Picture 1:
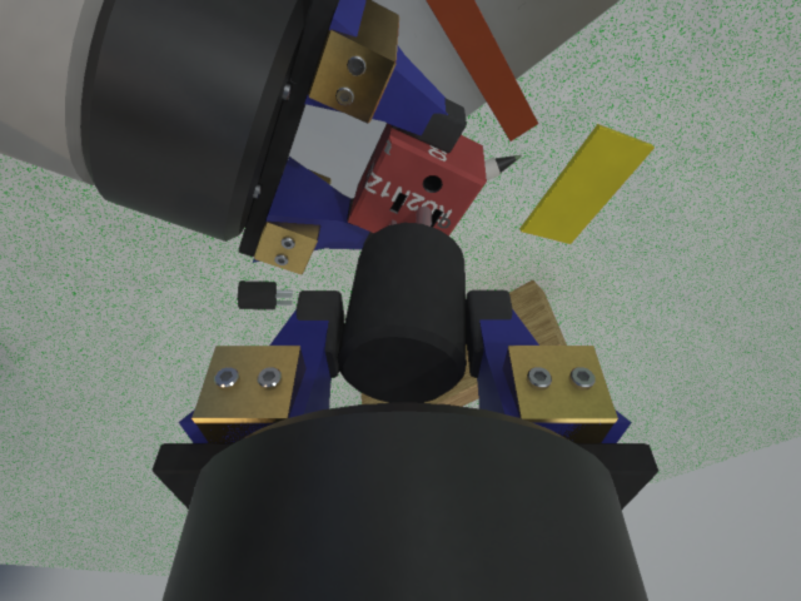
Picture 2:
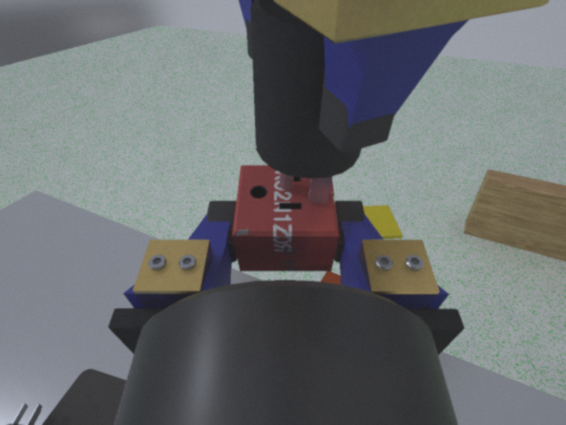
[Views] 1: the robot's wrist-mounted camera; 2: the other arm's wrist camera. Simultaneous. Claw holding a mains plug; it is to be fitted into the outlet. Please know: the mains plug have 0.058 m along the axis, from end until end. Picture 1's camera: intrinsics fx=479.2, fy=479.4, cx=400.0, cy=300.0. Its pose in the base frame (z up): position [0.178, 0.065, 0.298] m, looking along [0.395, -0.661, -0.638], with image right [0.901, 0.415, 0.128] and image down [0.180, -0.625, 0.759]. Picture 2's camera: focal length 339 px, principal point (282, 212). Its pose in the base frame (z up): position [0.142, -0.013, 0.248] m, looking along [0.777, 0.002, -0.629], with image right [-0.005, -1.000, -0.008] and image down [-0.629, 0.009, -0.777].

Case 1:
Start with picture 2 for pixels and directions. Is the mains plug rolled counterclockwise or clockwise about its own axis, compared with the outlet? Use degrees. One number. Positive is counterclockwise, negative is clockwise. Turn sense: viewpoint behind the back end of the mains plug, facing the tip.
-3
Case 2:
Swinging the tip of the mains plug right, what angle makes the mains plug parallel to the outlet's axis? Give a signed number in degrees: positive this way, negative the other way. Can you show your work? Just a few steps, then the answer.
Tip at (302, 187)
50 mm back along its center line: (319, 41)
If it were straight, that would be at (311, 42)
The difference has a component of 8.2 px right
At about 4.27 px/mm, that's 8.2 / 4.27 = 1.9 mm
Its back end leans asin(1.9 / 50) = 2° that way, so its tip points left
Answer: +2
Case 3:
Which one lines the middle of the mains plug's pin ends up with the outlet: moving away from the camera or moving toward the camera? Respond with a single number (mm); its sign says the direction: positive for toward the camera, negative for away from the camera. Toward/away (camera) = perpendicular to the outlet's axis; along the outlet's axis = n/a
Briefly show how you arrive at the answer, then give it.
Picture 2: tip at (302, 187), outlet at (275, 191)
Picture 1: tip at (415, 224), outlet at (423, 198)
Let g be the gap along the axis, d the offset away from picture 2's camera, and s the offset to the right in picture 2
s ≈ 9.5 mm
In picture 2 it looks 1.3 mm out along the axis: 0.67 g + 0.74 d - 0.04 s = 1.3
In picture 1 it looks -2.2 mm across the axis (right is positive): 0.91 d - 0.42 s = -2.2
Solving: g = 0.3 mm, d = 2.0 mm
Answer: +2.0
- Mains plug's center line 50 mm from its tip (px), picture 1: (402, 346)
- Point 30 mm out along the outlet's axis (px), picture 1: (419, 260)
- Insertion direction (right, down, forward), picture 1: [0.07, -0.70, 0.71]
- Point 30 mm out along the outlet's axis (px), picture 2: (273, 119)
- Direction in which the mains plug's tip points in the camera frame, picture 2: [-0.03, 0.63, 0.78]
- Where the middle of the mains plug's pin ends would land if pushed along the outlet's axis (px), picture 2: (302, 188)
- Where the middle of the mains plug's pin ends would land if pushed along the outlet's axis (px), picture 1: (415, 223)
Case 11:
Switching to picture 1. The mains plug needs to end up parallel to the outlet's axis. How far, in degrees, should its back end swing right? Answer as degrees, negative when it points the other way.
0
